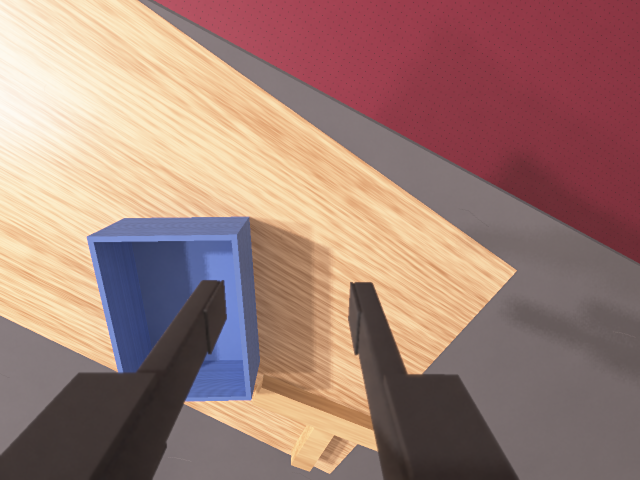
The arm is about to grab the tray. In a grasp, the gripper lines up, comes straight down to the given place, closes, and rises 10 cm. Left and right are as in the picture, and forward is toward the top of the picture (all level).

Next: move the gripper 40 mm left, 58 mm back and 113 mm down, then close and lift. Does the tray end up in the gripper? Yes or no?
Yes

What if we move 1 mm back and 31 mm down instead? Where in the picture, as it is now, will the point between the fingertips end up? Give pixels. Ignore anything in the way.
(291, 273)

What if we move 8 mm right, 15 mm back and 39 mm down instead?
(307, 290)
